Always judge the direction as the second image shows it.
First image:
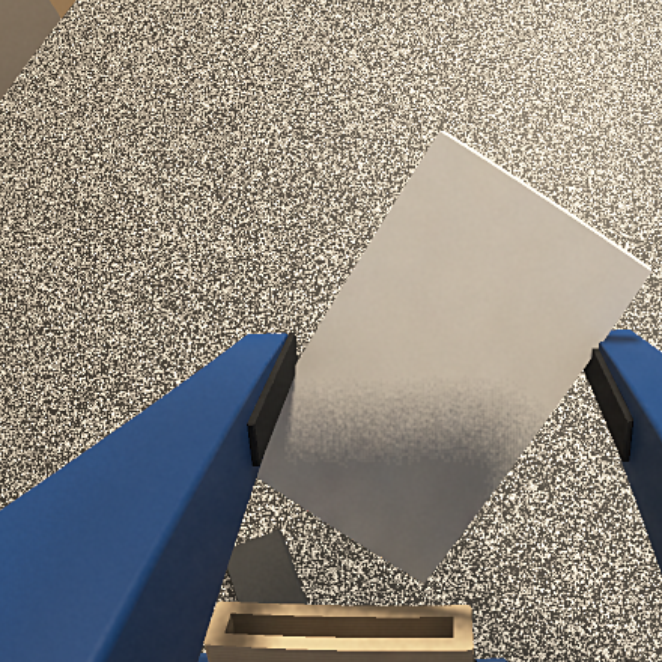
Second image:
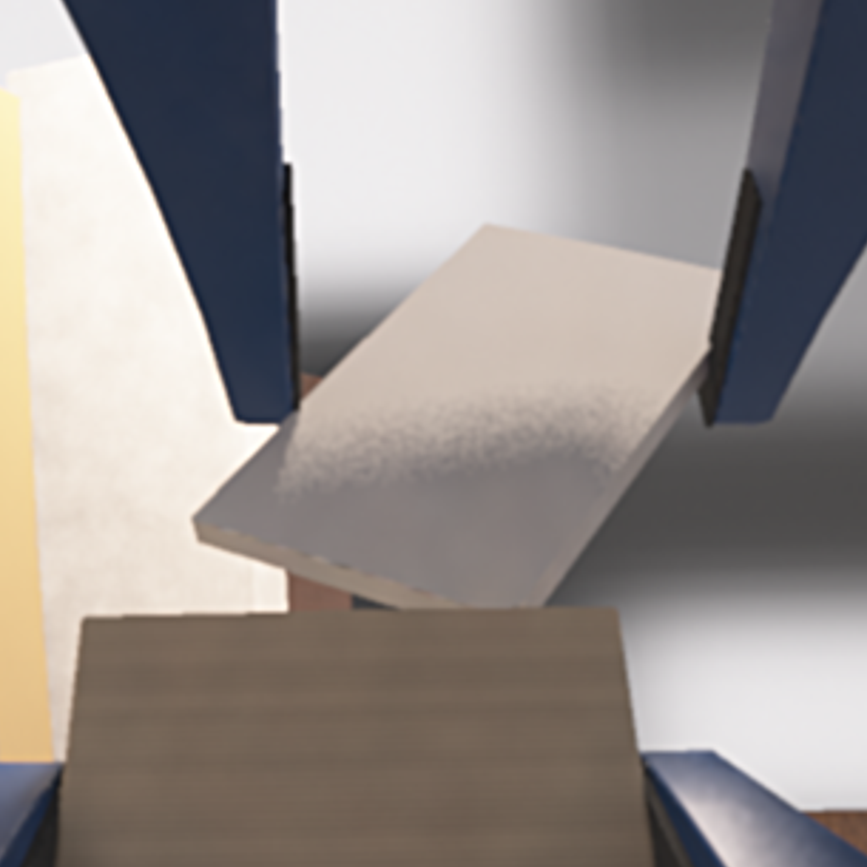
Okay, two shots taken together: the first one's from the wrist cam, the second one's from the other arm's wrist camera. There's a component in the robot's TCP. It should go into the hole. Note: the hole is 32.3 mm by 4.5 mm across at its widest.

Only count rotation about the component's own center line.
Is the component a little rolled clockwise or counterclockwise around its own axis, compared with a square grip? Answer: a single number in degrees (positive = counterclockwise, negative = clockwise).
+9
